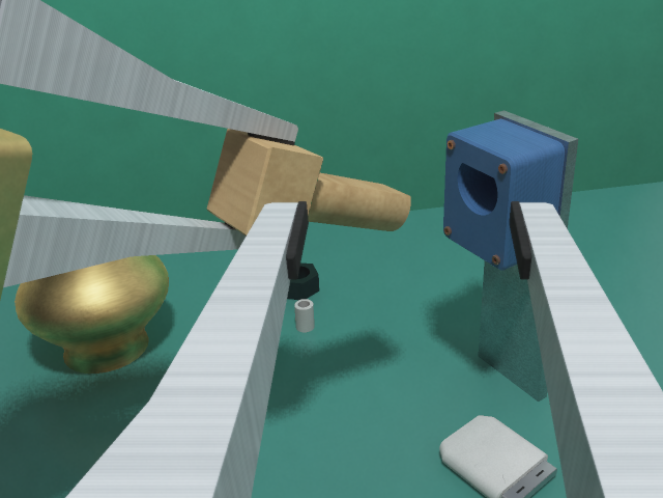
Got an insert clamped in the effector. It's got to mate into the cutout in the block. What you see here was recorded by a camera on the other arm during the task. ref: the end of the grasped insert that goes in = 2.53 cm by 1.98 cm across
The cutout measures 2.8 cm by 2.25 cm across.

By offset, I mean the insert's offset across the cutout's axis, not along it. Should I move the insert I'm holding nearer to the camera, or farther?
I should move it nearer.
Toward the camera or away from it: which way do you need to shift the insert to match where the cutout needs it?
Toward
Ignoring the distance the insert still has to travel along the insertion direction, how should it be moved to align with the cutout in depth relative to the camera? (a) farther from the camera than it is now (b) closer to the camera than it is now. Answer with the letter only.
b
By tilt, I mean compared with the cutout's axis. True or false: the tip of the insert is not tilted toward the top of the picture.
True
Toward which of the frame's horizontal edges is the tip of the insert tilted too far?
Toward the bottom edge
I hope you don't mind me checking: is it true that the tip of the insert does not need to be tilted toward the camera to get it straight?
No
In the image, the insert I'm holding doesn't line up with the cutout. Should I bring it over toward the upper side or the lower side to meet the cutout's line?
lower
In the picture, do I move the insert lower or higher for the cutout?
Move it lower in the picture.
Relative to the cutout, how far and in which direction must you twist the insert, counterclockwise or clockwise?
Twist it 4.8° clockwise.
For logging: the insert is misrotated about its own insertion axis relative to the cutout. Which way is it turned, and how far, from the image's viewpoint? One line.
counterclockwise 4.8 degrees
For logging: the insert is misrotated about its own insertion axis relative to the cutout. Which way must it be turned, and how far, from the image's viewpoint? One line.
clockwise 4.8 degrees
